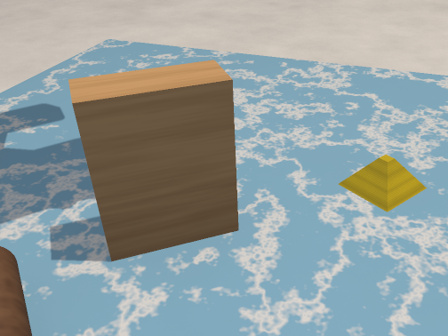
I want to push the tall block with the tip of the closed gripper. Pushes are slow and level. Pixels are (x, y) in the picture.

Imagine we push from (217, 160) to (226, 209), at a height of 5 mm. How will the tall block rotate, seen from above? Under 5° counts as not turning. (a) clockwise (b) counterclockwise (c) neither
a
